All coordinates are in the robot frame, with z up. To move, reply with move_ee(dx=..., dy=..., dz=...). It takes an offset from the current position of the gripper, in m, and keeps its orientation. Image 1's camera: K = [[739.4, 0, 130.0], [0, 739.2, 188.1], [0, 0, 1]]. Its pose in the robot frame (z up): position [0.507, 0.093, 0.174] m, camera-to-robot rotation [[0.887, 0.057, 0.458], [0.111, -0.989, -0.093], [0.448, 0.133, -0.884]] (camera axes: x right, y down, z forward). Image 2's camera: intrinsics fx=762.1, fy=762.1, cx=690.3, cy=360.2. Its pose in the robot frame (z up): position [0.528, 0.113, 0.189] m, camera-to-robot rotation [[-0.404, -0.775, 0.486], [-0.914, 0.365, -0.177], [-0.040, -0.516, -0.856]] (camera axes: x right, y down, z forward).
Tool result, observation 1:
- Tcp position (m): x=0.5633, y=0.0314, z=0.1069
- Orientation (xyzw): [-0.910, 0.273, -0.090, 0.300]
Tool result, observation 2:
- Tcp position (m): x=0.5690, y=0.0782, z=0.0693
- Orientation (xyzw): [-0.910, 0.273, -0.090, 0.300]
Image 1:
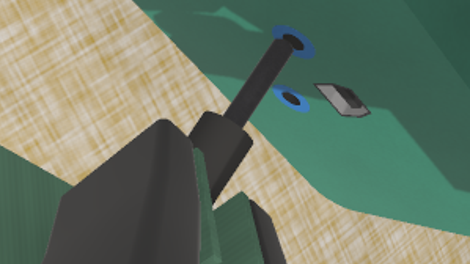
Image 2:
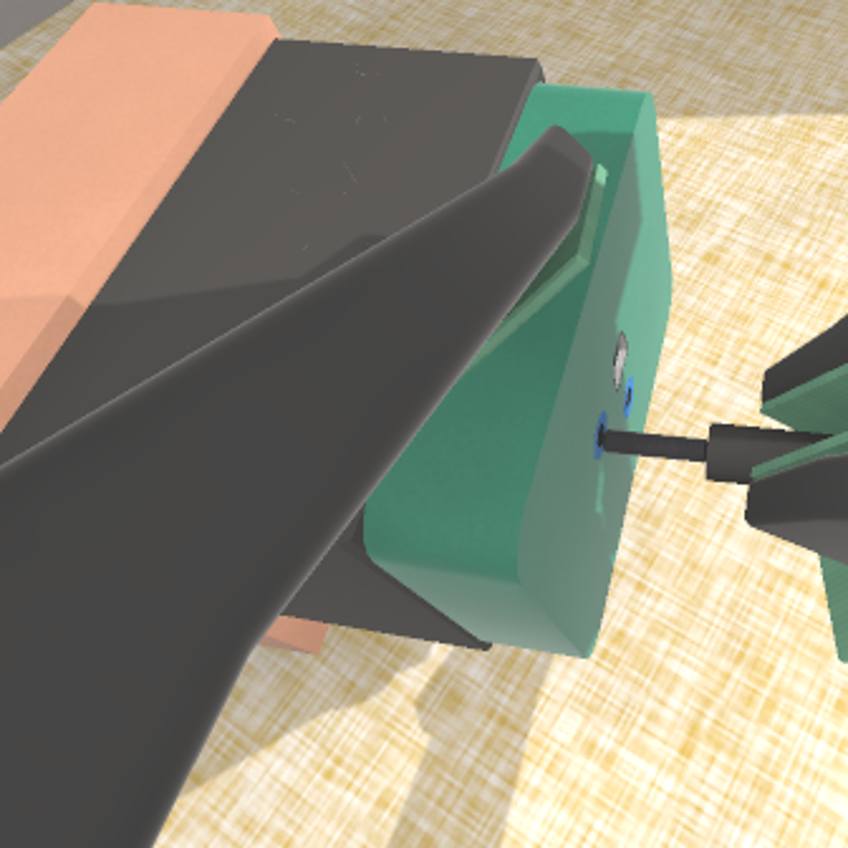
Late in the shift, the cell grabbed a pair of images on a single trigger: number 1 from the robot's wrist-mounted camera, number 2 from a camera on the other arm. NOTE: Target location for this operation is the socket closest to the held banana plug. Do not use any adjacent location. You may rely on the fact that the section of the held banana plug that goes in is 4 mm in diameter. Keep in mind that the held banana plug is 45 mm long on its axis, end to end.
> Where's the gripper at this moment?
x=0.5690, y=0.0782, z=0.0693
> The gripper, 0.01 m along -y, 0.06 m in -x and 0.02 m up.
move_ee(dx=-0.0600, dy=-0.0100, dz=0.0200)
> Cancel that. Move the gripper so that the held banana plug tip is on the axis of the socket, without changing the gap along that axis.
move_ee(dx=0.0000, dy=0.0000, dz=0.0020)
